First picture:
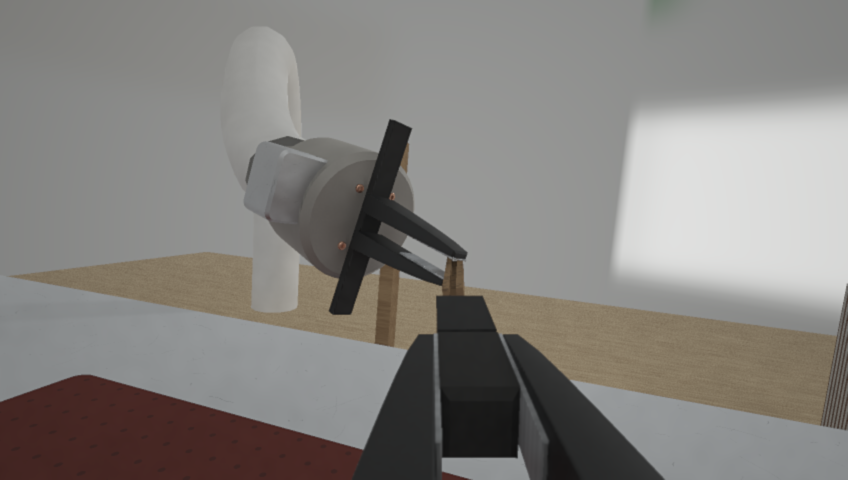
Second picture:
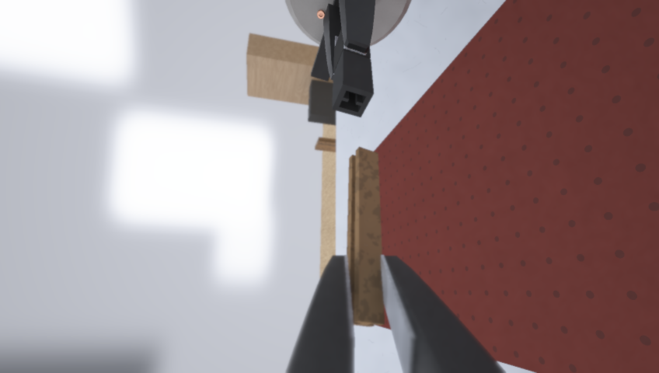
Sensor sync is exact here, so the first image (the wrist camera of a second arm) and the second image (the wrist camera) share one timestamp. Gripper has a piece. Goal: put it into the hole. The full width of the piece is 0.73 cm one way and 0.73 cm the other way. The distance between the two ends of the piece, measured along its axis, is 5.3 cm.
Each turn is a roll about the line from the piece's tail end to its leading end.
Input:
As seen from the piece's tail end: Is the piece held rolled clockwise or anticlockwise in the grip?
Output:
Clockwise
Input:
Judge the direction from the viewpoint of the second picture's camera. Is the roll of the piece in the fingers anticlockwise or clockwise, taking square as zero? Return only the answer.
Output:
Clockwise
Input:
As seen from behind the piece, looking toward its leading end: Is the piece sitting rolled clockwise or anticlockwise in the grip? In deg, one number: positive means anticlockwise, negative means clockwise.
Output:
-26
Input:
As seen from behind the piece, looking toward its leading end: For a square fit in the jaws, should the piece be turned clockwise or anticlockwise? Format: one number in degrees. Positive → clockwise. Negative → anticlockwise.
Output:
-26
